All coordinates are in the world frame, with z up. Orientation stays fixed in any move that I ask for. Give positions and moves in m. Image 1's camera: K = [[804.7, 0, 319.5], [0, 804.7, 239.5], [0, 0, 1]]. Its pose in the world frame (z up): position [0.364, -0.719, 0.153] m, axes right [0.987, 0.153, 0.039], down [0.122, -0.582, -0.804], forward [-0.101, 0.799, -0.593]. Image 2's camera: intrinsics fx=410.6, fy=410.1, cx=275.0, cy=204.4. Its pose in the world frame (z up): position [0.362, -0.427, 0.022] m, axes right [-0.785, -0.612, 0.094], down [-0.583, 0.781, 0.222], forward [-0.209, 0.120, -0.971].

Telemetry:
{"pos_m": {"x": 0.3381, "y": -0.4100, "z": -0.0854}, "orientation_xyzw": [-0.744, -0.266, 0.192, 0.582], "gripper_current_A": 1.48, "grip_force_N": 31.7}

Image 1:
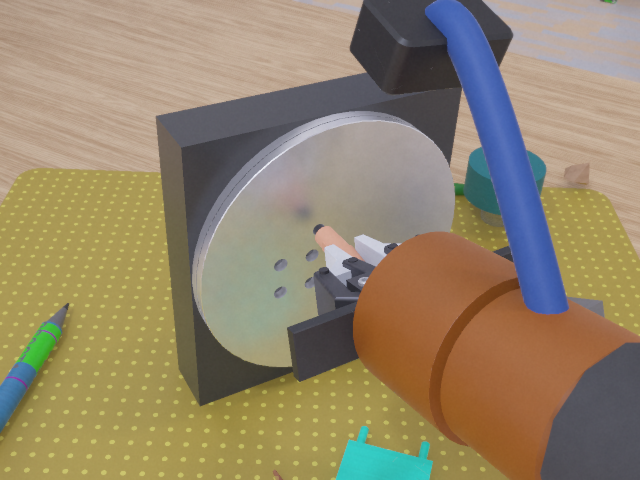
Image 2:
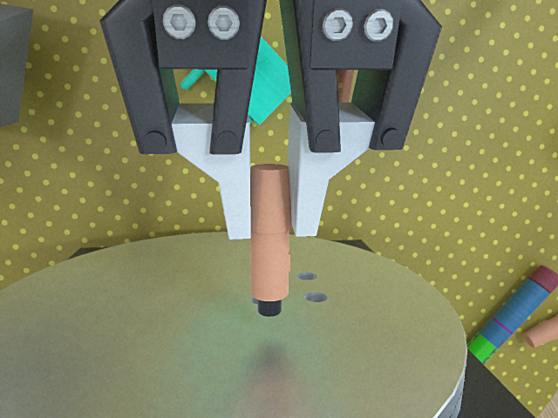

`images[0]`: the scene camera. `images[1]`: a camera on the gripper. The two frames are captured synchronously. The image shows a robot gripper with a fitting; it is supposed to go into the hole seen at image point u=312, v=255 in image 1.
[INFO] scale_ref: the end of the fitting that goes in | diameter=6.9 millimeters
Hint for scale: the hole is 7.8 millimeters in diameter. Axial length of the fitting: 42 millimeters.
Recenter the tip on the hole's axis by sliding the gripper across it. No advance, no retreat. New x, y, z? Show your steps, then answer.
Now at {"x": 0.3381, "y": -0.4100, "z": -0.0854}
Move by {"x": 0.0006, "y": 0.0005, "z": -0.0218}
x: 0.3381 + 0.0006 = 0.3387
y: -0.4100 + 0.0005 = -0.4095
z: -0.0854 - 0.0218 = -0.1072
=> {"x": 0.3387, "y": -0.4095, "z": -0.1072}
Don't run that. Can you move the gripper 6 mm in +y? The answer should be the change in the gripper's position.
{"x": 0.0000, "y": 0.0060, "z": 0.0000}
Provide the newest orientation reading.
[-0.744, -0.266, 0.192, 0.582]
